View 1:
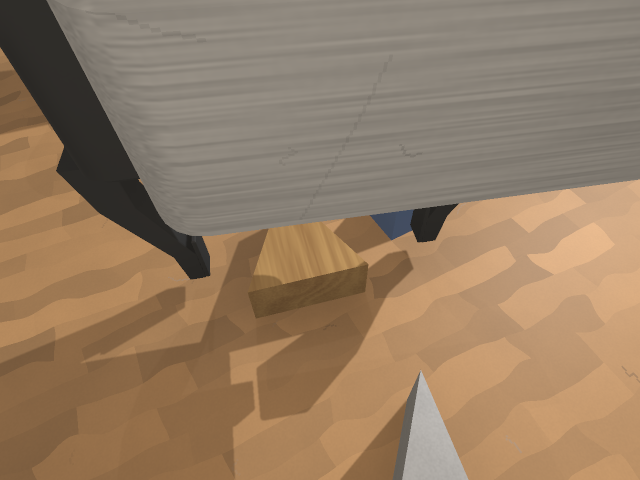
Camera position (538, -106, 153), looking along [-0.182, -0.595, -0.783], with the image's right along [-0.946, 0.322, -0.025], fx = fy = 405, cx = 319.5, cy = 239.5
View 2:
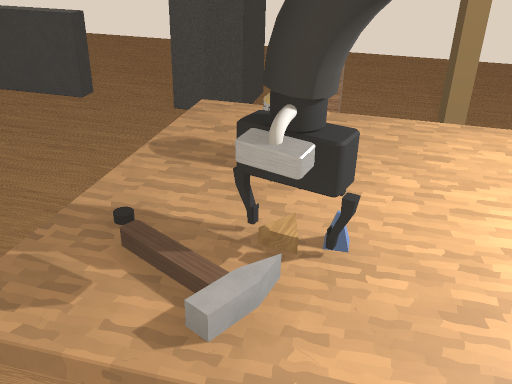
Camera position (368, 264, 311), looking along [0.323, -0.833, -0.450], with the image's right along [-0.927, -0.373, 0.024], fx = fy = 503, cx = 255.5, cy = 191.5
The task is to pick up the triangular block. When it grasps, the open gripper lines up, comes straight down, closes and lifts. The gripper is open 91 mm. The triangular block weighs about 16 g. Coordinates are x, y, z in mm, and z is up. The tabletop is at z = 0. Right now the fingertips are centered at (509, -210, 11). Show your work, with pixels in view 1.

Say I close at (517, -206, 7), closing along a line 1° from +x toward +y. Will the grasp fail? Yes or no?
Open fingertips: (195, 296) and (393, 236)
Their height above the table: 7 mm
Way in: clear.
The fingers overlap it by 14 mm from their tips.
Width at the pads: 37 mm
Once gripped, the pads press on it about 25° from head-on.
Weight: about 16 g
Center of mass: (300, 258), 1 mm horizontally from the middle of where it's gripped
The pads can hold that.
Answer: No
